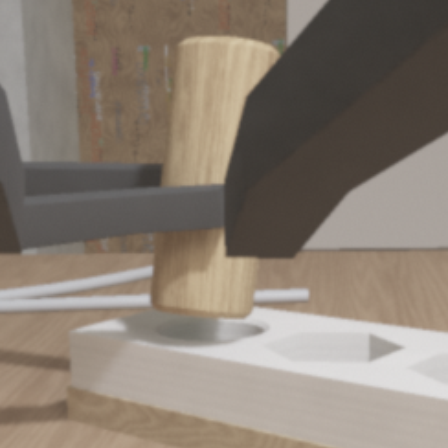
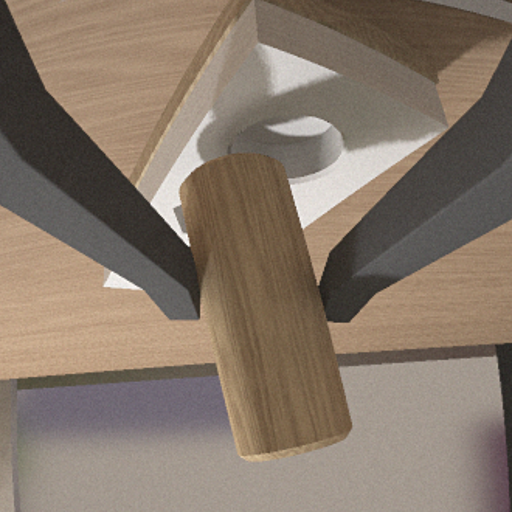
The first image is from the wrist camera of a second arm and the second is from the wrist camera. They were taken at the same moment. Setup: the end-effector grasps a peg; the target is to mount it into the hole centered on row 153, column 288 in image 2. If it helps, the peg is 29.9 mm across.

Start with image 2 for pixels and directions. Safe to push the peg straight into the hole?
No. Swing the peg's tail end 10° left and 6° toward the camera, pivoting on its leading end. Move the peg 16.6 mm right and 1.2 mm away from the camera. Then slide it straight in.
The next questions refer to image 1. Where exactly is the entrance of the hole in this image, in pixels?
(212,327)
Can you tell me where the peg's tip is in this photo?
(200,314)
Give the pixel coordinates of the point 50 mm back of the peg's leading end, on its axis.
(218,138)
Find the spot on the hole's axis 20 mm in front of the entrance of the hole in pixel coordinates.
(211,262)
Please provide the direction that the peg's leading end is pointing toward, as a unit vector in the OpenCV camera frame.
[-0.10, 0.99, 0.12]
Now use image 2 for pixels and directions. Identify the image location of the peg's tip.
(230,177)
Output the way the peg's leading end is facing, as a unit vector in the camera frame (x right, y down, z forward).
[-0.23, -0.97, 0.05]
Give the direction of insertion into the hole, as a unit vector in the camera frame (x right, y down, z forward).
[-0.06, -0.99, 0.15]
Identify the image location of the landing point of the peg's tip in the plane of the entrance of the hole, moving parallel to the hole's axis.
(230,155)
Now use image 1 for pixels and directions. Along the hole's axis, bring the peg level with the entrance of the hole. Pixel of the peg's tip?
(200,340)
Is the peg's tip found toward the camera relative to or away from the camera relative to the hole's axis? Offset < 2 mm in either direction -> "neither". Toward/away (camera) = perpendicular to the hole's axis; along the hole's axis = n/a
Toward
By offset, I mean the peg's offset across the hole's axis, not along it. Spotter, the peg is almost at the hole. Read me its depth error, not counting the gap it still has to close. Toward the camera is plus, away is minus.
+16.3 mm
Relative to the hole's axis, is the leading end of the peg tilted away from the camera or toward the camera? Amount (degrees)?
Toward, 9°
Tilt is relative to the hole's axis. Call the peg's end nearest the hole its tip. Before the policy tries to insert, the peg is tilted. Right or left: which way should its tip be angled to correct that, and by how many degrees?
Right, 7 degrees
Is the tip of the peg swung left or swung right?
It's swung left.
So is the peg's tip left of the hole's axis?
Yes
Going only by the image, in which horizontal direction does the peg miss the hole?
Leftward
